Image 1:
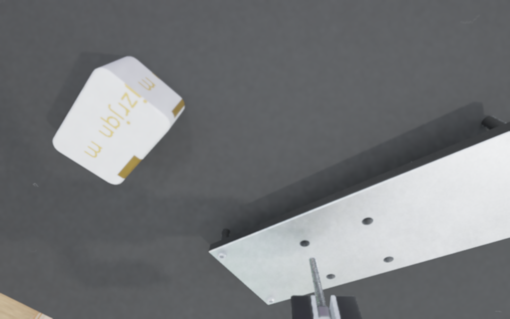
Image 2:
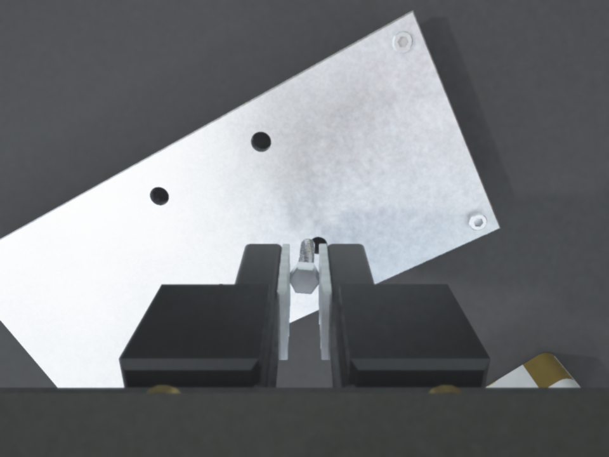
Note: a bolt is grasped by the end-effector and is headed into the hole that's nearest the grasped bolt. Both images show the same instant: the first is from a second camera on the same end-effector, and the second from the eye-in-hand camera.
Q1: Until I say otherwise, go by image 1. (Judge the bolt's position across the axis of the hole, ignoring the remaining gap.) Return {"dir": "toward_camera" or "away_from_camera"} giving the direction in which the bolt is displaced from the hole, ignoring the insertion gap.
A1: {"dir": "away_from_camera"}

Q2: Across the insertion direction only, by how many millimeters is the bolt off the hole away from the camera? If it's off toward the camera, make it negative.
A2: +3.5 mm

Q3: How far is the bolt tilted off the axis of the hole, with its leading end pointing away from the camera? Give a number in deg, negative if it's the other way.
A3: -5

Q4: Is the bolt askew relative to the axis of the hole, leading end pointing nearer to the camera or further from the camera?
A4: nearer
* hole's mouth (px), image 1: (304, 243)
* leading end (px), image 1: (312, 258)
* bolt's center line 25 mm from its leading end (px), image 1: (322, 312)
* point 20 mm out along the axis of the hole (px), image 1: (310, 279)
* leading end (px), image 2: (307, 244)
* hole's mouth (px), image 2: (318, 245)
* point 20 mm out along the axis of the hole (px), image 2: (319, 275)
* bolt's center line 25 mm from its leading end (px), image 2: (304, 277)
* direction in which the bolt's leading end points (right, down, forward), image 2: [0.04, -0.26, 0.97]
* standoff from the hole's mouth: 0.71 cm
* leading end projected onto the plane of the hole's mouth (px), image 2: (308, 235)
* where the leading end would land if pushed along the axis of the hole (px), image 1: (310, 247)
